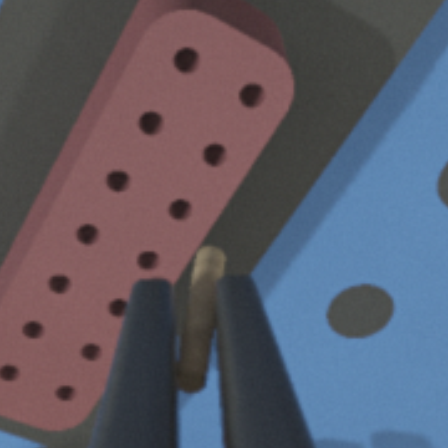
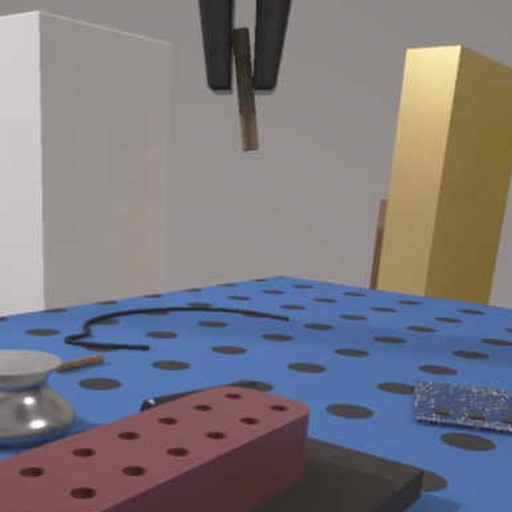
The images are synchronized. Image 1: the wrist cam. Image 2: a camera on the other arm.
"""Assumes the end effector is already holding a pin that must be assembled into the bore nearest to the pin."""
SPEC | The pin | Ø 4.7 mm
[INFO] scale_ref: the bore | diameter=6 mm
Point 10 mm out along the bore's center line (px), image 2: (235, 366)
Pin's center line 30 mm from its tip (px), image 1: (191, 375)
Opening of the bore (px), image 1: (186, 60)
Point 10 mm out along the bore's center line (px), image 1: (189, 81)
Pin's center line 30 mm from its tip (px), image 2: (240, 36)

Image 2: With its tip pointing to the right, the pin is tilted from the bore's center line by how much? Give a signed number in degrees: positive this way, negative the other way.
9

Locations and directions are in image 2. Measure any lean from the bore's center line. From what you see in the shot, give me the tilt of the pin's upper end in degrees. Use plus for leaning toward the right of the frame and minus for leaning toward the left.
-9°
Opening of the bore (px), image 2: (233, 396)
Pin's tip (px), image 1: (210, 257)
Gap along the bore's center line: 74 mm
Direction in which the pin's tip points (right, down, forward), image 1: [0.07, -0.69, 0.72]
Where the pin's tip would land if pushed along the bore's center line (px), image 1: (187, 62)
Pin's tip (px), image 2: (250, 150)
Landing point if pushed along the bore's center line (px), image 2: (233, 396)

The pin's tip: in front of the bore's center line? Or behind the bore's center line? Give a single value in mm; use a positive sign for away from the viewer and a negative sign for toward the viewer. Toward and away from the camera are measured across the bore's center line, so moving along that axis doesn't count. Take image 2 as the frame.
0
